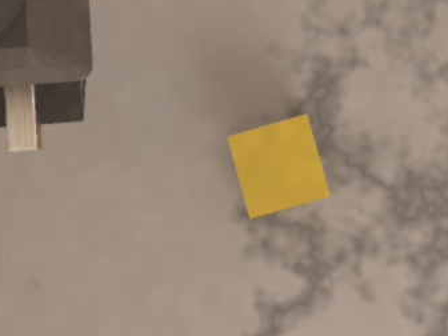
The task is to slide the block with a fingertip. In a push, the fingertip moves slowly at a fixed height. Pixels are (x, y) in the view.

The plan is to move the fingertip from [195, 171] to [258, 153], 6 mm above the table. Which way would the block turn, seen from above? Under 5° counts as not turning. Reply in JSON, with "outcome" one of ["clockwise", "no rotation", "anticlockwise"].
{"outcome": "clockwise"}

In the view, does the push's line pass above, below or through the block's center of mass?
Above it

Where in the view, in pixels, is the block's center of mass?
[279, 165]
